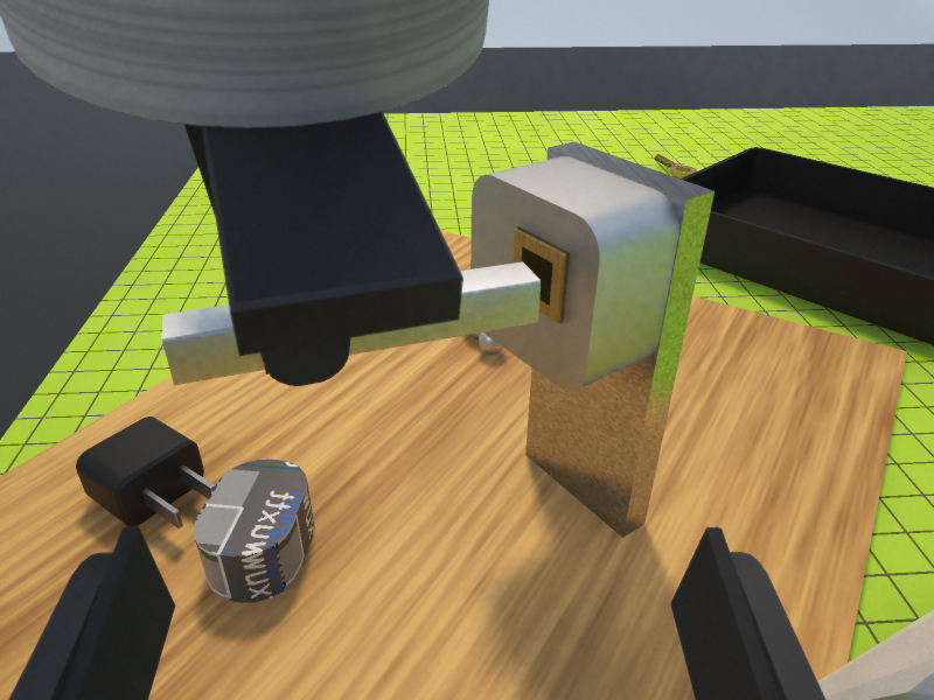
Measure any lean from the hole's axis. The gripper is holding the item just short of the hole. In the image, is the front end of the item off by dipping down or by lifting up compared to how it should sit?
down

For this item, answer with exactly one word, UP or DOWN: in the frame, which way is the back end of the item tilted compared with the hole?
UP

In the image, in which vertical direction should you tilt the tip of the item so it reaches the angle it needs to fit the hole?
Up

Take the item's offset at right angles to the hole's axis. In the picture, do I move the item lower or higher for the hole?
Move it higher in the picture.

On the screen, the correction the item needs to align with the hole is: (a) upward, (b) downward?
(a) upward

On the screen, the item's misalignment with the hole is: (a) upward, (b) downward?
(b) downward

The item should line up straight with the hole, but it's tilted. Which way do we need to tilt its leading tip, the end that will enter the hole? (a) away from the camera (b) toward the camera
a

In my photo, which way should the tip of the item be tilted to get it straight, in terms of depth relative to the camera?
Away from the camera

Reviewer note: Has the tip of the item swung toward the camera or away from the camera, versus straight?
The tip has swung 14° toward the camera.

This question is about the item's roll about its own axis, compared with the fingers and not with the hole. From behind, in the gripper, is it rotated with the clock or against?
against

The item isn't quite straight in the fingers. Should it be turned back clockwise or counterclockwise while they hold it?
It should be turned back clockwise, 15 degrees.

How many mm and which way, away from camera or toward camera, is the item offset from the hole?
11 mm toward the camera.
